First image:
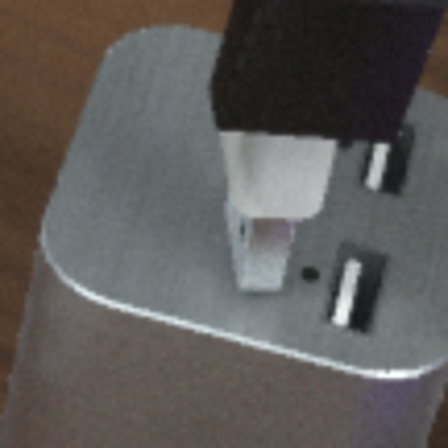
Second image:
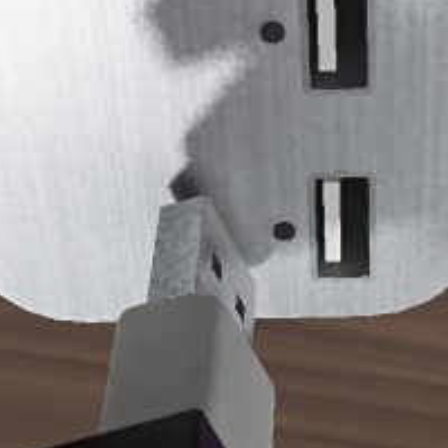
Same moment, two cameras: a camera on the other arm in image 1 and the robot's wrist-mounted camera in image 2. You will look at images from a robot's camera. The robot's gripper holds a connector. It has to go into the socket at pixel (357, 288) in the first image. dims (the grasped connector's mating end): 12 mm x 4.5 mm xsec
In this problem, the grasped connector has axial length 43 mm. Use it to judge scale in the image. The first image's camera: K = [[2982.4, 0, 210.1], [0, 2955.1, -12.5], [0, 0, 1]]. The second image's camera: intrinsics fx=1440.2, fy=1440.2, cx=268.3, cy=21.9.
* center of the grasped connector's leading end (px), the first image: (252, 249)
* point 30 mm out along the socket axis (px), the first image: (419, 82)
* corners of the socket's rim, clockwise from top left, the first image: (344, 244), (387, 256), (369, 334), (325, 322)
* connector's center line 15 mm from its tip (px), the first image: (274, 149)
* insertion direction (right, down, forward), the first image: [-0.18, 0.75, 0.63]
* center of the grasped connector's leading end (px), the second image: (209, 244)
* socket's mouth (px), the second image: (342, 228)
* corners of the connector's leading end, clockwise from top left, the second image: (158, 204), (206, 192), (257, 283), (211, 293)
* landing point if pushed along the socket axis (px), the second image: (210, 232)
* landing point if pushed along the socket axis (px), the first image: (249, 259)
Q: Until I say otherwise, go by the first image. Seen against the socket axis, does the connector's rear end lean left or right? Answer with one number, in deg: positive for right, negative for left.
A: -2
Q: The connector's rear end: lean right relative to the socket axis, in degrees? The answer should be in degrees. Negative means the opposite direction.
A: -2
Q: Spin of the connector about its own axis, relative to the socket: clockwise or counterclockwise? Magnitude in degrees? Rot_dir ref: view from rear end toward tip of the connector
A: counterclockwise, 18 deg
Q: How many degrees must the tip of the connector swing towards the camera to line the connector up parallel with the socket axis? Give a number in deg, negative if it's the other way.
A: 2
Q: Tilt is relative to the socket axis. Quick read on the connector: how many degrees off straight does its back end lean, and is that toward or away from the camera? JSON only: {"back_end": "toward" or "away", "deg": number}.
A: {"back_end": "toward", "deg": 2}
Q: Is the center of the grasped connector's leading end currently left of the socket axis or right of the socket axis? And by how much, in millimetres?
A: left, 11.8 mm
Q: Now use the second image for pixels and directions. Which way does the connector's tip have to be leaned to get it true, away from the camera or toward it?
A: Away
